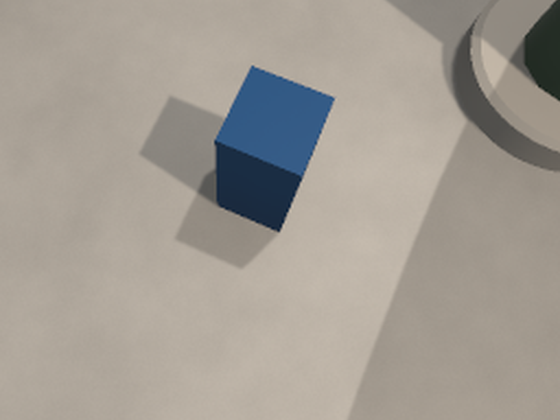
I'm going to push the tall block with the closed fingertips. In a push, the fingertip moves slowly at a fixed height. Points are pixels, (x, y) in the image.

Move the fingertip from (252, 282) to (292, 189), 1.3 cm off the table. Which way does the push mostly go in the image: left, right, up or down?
up

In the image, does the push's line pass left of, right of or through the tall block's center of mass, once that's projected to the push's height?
Right of it

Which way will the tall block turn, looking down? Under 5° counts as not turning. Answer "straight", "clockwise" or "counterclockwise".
counterclockwise
